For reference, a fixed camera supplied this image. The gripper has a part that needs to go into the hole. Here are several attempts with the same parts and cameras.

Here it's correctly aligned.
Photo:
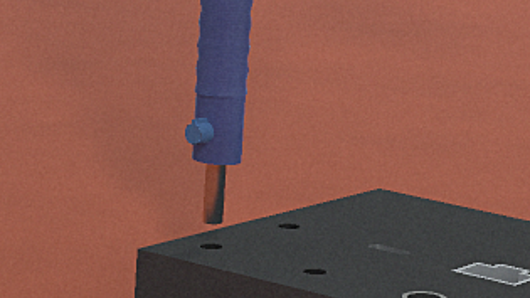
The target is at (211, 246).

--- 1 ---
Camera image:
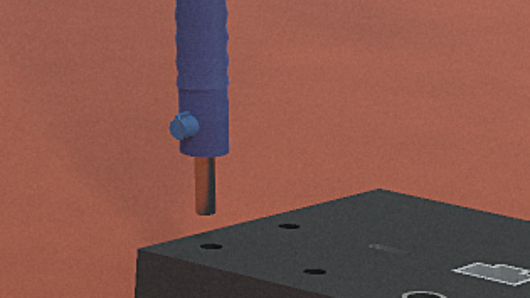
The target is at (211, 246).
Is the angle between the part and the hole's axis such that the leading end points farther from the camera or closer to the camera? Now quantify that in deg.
farther, 3.9°
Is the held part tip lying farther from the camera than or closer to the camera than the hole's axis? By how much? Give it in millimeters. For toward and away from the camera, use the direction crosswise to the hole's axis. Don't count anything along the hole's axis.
closer, 2.4 mm
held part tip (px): (205, 212)
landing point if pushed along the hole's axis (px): (203, 249)

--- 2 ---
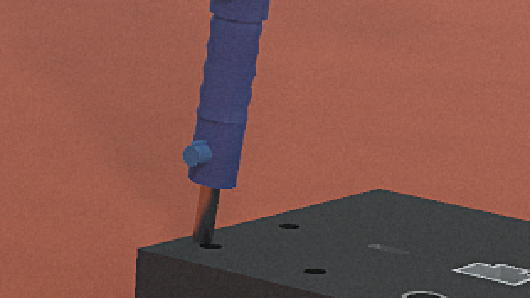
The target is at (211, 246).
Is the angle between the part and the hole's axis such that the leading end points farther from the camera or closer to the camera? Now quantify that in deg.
farther, 4.6°
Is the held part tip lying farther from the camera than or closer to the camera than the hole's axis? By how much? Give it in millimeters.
farther, 2.6 mm
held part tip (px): (202, 240)
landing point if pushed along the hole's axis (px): (202, 242)

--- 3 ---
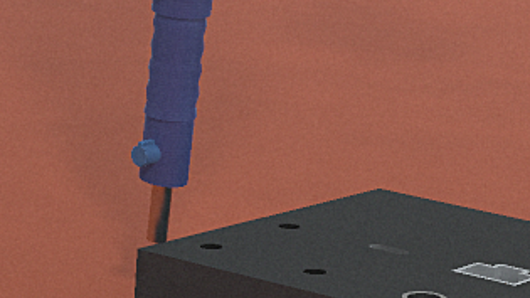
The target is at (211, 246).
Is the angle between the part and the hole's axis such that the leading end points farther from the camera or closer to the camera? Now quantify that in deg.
farther, 5.3°
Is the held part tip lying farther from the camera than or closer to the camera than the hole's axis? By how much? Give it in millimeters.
farther, 1.9 mm
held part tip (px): (156, 239)
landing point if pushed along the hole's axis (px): (156, 241)

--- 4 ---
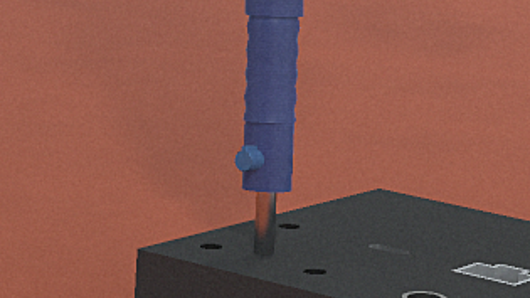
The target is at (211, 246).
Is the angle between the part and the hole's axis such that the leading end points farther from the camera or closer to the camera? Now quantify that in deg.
closer, 6.0°
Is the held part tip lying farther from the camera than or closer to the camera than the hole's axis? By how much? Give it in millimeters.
closer, 4.6 mm
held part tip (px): (264, 253)
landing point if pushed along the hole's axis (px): (263, 255)

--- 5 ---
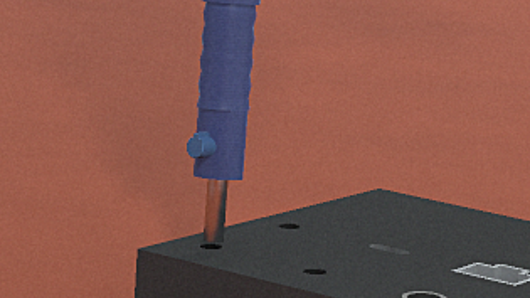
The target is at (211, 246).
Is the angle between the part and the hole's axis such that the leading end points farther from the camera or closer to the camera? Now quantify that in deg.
closer, 6.4°
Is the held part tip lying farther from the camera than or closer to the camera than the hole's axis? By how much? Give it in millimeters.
closer, 4.1 mm
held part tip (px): (213, 241)
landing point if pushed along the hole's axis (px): (212, 252)

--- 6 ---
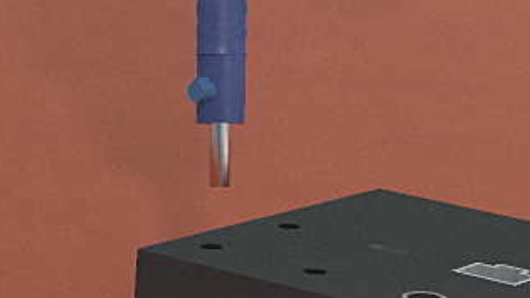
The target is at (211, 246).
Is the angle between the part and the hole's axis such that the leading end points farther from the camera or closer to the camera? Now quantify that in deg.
closer, 13.1°
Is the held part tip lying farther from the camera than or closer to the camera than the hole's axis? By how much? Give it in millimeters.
farther, 2.3 mm
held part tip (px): (219, 186)
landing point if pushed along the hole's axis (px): (215, 243)

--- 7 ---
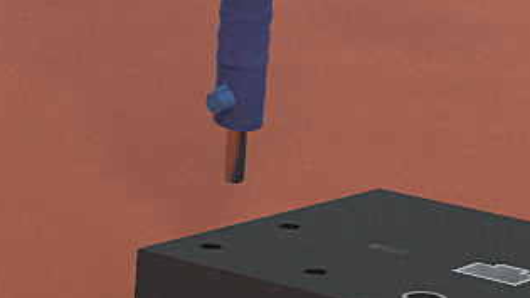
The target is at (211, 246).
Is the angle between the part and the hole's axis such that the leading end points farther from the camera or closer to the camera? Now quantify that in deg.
farther, 14.0°
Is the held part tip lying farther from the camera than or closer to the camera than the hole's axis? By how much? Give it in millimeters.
closer, 4.2 mm
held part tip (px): (234, 179)
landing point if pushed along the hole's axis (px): (229, 252)
